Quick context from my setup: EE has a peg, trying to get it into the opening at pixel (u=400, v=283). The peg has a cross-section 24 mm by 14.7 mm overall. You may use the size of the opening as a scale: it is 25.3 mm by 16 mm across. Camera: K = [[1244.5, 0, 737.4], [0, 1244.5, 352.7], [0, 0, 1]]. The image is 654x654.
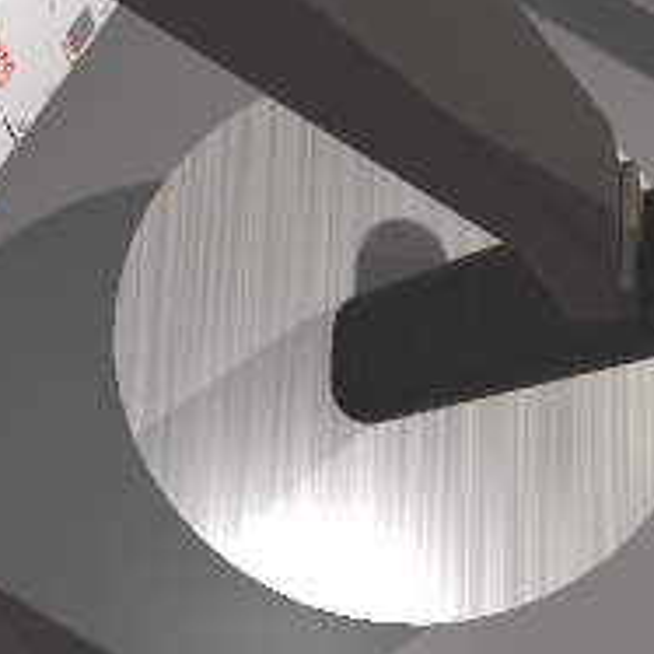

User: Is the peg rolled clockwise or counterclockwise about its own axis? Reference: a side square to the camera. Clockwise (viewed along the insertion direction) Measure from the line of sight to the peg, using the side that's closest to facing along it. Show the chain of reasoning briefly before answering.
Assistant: Across its tip, its midline runs from (364, 423) to (372, 295)
Square to the camera, that would run from (388, 421) to (347, 295)
So it's rolled about 25° clockwise
So: Clockwise

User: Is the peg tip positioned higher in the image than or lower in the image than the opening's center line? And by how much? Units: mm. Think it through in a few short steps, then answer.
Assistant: Tip at (368, 358), opening at (400, 283)
Gap along the axis ≈ 5.3 mm
Pushed straight in, it lands at (366, 364)
Its miss has a component of 83.5 px down in the image
Scale that way ≈ 5.23 px/mm
Offset = 83.5 / 5.23 = 16.0 mm
So: Lower, 16.0 mm

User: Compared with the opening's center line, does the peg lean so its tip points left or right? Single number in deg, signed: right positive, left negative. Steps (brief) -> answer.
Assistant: Tip at (368, 358)
30 mm back along its center line: (471, 327)
If it were straight, that would be at (377, 316)
The difference has a component of 96.6 px right
At about 6.42 px/mm, that's 96.6 / 6.42 = 15.0 mm
Its top leans asin(15.0 / 30) = 30° that way, so its tip points left
So: -30

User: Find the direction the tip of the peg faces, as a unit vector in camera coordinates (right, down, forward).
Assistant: [-0.75, 0.17, 0.63]

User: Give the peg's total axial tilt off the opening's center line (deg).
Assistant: 30°
